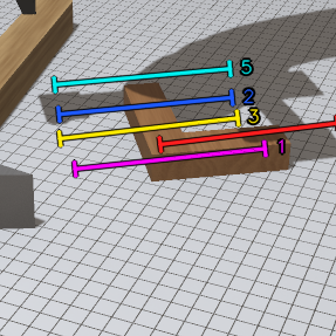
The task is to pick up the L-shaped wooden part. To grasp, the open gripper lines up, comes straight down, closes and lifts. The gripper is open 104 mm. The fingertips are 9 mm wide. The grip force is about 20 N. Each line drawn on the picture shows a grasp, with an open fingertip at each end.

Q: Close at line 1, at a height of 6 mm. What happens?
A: A finger hits the L-shaped wooden part on the way in.
